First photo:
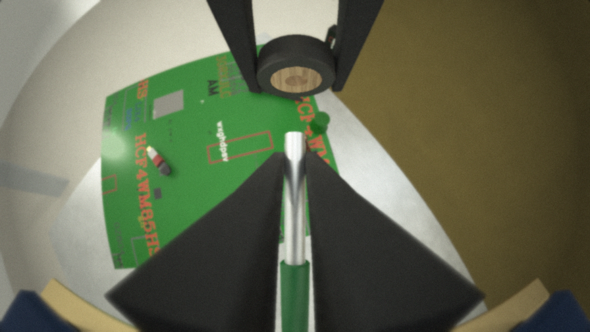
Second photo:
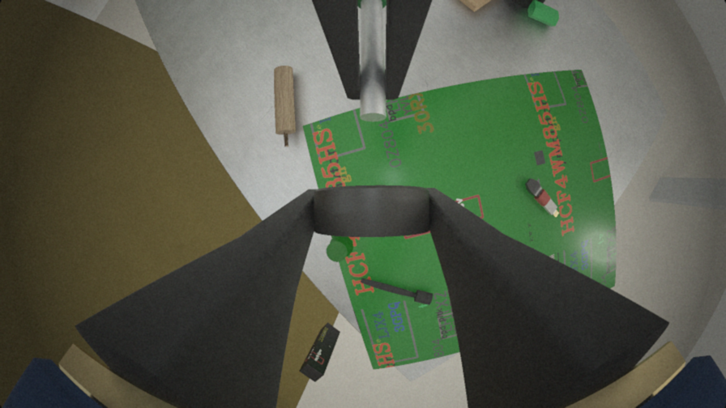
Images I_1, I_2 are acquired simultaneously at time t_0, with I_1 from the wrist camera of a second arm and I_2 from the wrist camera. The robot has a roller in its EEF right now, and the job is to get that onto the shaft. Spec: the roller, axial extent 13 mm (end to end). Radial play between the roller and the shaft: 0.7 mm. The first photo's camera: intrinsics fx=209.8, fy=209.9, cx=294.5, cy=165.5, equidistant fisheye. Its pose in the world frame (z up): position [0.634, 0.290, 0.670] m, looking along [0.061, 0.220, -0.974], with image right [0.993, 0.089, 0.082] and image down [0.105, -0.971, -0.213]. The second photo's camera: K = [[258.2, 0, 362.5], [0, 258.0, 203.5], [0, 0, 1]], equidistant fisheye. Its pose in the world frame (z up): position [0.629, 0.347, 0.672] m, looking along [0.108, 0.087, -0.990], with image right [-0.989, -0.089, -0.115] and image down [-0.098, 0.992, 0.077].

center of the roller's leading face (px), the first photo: [296, 81]
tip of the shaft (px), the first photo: [294, 134]
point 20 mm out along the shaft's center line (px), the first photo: [294, 95]
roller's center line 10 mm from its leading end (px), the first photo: [295, 64]
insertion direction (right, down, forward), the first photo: [0.00, 0.99, -0.13]
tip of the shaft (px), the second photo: [372, 117]
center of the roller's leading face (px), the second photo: [371, 189]
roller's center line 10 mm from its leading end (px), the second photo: [371, 220]
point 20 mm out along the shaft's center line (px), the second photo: [373, 172]
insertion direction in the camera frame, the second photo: [0.00, -1.00, 0.01]
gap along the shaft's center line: 26.1 mm
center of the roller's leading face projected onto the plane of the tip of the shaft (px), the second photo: [371, 114]
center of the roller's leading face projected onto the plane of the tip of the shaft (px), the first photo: [296, 133]
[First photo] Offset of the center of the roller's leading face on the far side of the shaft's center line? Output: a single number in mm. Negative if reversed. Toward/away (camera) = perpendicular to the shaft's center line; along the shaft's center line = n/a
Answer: -2.9
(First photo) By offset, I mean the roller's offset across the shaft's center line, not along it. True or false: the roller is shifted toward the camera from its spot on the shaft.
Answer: True
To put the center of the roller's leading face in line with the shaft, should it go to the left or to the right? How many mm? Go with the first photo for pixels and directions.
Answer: left, 0.6 mm
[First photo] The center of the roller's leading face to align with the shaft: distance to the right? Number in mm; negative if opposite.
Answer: -0.6
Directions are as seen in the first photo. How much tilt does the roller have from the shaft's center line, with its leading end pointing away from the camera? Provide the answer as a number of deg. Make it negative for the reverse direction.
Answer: 0
